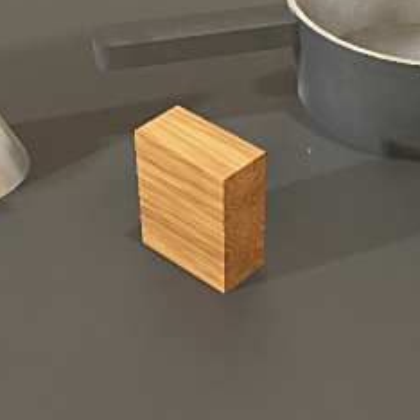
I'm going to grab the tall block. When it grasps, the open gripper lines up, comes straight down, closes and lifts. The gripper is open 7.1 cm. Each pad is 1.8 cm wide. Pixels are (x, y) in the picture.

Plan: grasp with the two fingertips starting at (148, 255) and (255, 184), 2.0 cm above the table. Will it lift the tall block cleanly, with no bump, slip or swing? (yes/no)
yes
